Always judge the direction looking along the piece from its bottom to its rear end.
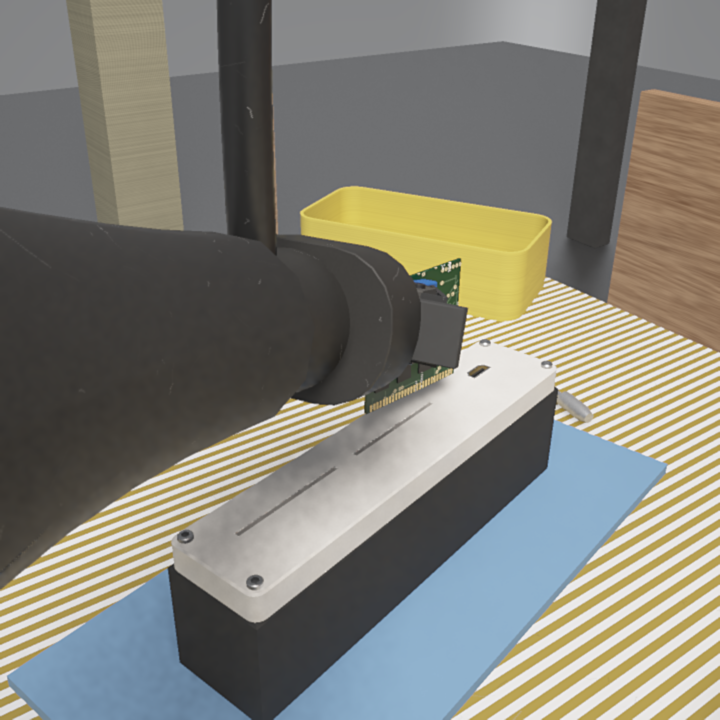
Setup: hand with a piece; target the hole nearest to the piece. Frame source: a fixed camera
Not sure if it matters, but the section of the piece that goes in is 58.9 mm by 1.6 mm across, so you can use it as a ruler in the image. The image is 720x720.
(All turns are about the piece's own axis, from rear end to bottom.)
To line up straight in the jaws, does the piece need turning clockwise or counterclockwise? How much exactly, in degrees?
25 deg clockwise
